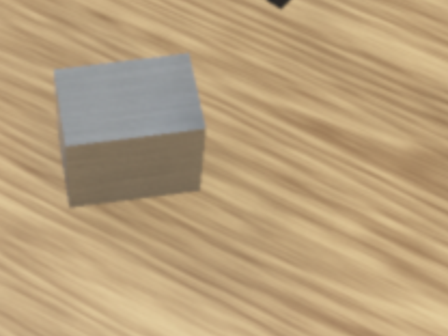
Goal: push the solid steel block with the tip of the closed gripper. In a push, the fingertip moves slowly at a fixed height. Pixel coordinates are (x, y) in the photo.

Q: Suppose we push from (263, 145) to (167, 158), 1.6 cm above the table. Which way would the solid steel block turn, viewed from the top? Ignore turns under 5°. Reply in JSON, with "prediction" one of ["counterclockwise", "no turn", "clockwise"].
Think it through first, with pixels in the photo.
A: In the photo, it goes mostly left.
The center of mass is at (128, 131).
The push's line passes below the center of mass.
Pushing left, below the center of mass, turns it clockwise.
Answer: {"prediction": "clockwise"}
